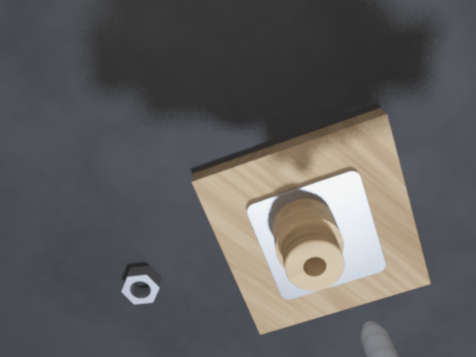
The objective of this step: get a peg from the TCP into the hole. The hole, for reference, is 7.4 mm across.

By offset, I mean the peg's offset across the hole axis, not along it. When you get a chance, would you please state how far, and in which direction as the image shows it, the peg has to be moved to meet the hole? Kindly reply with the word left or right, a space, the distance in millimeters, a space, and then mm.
left 9.1 mm

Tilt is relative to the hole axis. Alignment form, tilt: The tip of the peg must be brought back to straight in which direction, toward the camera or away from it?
The tip must be brought back 4° toward the camera.

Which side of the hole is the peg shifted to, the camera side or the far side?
The camera side, 3.1 mm.
